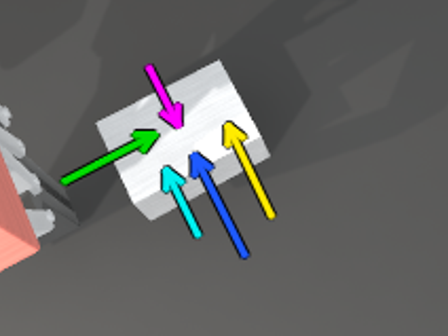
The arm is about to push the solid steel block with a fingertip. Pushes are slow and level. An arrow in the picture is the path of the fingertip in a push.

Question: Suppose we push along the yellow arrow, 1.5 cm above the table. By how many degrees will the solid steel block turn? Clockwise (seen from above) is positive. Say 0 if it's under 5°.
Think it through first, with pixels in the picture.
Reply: The push goes from [271, 215] to [228, 125].
In the picture, it goes mostly up.
The center of mass is at [185, 140].
The push's line passes right of the center of mass.
Pushing up, right of the center of mass, turns it counterclockwise.
Answer: -29
